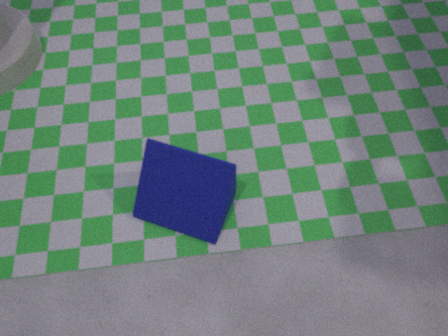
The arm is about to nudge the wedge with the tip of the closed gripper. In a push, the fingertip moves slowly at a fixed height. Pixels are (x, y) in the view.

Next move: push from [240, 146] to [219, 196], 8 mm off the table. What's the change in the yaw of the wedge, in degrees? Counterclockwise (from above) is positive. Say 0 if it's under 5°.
-25

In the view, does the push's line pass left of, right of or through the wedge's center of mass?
Right of it

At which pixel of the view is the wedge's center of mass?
[186, 189]

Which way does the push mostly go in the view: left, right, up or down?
down
